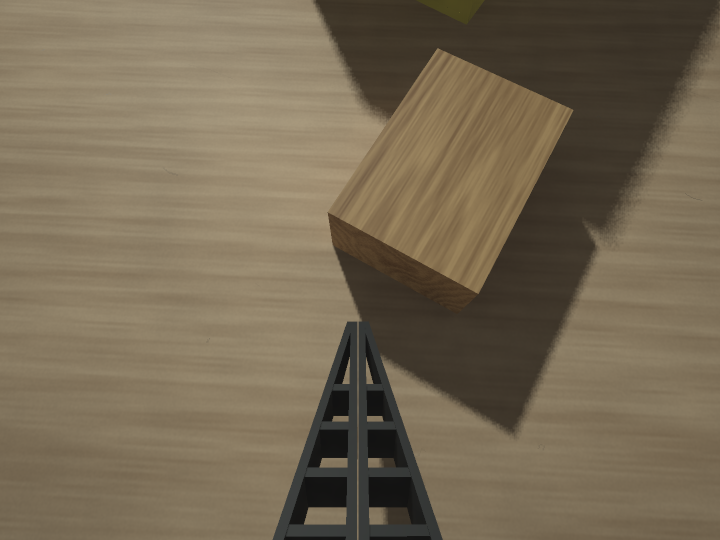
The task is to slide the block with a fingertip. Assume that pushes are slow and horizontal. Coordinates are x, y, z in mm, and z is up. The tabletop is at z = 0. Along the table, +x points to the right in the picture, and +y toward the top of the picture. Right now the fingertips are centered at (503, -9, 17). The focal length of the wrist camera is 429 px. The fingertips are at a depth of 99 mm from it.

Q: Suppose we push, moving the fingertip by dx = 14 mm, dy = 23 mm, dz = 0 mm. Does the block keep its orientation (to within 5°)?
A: Yes.

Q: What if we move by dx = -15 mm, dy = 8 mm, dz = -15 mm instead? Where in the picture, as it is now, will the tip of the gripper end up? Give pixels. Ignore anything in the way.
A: (304, 311)

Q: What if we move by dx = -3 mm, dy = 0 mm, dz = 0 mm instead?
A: (346, 331)
